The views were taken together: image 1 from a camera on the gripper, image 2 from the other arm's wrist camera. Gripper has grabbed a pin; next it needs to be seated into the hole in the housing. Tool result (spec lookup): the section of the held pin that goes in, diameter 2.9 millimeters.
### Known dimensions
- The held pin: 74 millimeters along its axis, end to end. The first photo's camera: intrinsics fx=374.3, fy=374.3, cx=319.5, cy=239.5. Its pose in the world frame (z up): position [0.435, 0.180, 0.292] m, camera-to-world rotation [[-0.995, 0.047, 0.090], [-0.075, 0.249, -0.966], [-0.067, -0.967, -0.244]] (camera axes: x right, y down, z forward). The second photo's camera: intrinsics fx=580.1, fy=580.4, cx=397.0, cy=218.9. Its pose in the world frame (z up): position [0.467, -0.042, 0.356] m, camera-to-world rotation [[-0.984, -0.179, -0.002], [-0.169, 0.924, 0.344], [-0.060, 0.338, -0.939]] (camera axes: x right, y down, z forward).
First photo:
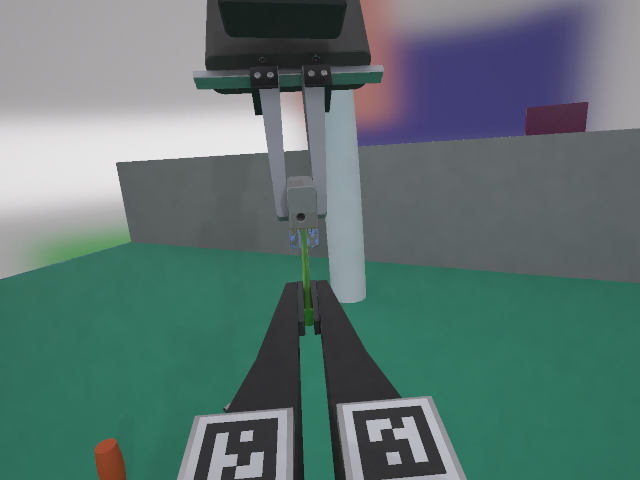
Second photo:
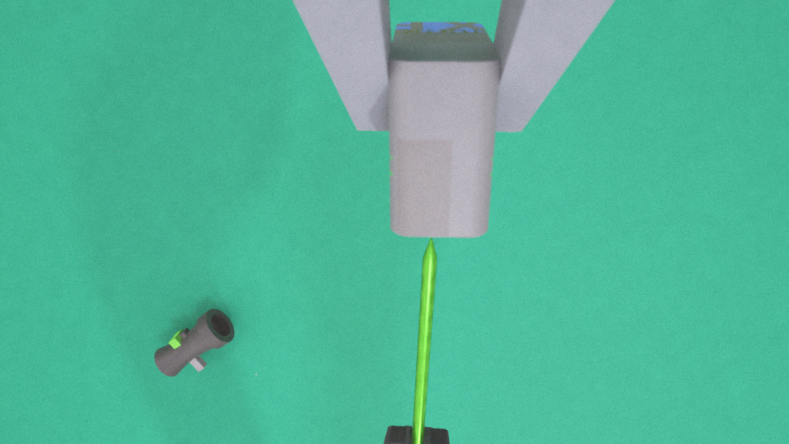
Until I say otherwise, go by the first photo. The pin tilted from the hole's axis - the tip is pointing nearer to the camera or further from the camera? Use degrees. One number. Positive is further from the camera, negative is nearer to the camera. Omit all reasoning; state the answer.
-3
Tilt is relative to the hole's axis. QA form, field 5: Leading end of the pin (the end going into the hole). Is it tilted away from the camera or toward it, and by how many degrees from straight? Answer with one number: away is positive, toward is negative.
-3°
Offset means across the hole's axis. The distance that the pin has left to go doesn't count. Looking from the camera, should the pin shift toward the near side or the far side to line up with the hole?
Near side
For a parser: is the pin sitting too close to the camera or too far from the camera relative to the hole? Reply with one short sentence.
It is too far from the camera.
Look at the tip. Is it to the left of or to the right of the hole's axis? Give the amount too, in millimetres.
0.1 mm right
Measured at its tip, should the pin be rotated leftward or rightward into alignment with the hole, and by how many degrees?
Leftward, 2°
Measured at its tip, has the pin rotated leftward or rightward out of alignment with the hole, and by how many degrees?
Rightward, 2°
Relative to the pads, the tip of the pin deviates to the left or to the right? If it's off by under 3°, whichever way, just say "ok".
ok
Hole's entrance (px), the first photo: (301, 217)
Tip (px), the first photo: (303, 229)
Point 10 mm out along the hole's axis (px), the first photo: (302, 223)
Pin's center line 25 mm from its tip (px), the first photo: (304, 251)
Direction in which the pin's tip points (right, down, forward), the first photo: [-0.07, -0.41, 0.91]
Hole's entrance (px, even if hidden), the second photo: (430, 193)
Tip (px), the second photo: (431, 238)
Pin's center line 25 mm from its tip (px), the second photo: (424, 338)
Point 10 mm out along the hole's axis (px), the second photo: (429, 242)
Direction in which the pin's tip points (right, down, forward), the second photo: [0.03, -0.86, -0.50]
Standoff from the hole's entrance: 10.7 mm
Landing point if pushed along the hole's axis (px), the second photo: (432, 187)
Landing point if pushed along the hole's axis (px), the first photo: (302, 222)
